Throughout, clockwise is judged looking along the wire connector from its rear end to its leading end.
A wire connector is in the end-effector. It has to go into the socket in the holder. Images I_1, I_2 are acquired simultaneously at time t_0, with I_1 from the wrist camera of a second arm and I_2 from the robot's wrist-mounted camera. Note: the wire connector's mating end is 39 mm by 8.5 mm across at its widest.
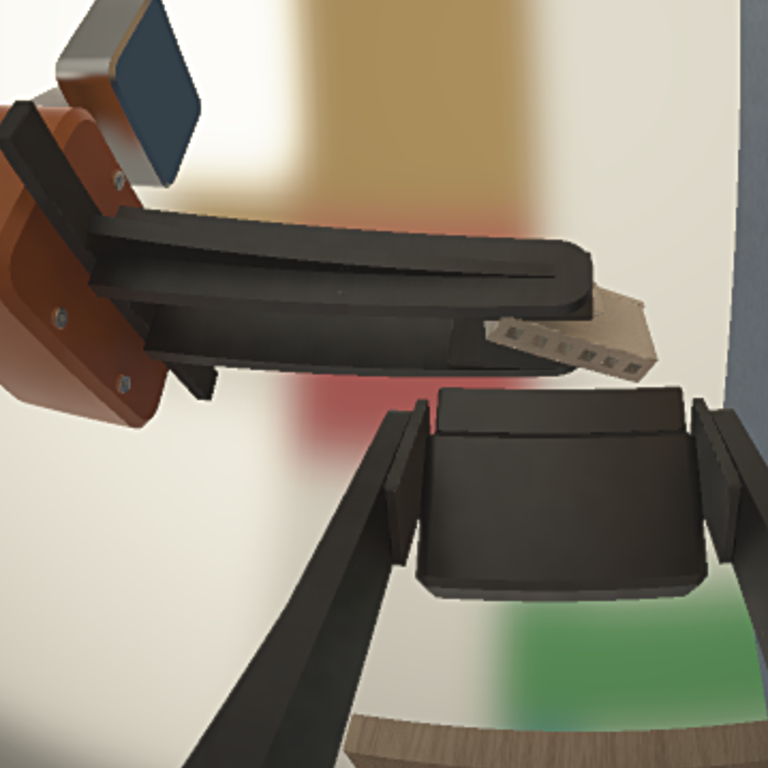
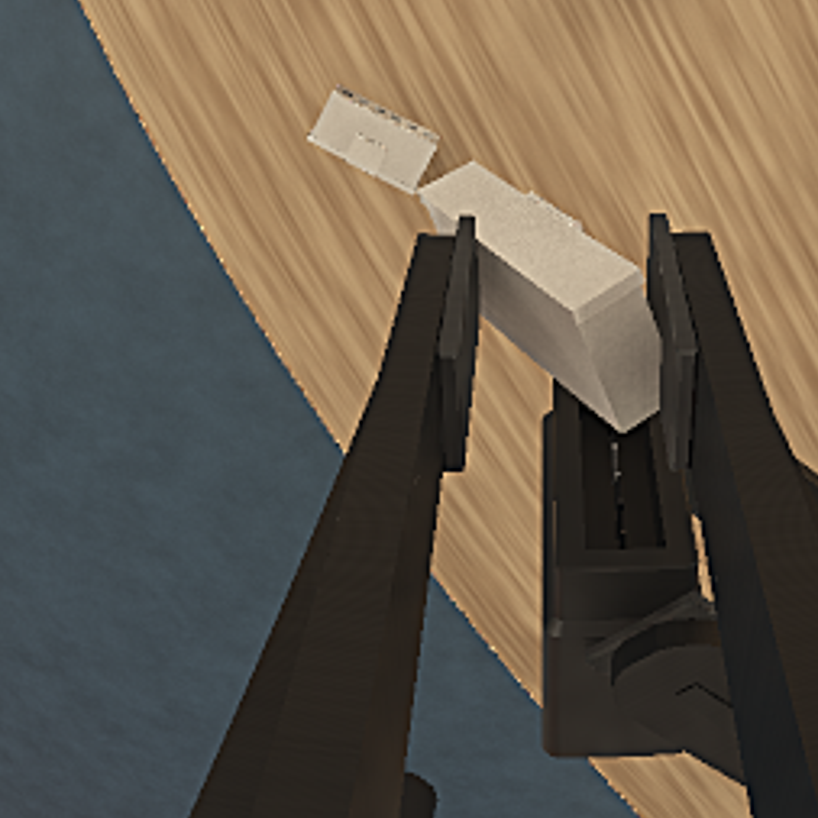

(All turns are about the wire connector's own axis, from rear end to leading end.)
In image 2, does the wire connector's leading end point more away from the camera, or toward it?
Away

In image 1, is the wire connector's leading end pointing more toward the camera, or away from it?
Toward

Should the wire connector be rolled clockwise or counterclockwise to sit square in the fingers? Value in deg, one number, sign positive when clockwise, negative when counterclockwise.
31

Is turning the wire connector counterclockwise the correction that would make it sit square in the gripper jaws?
No
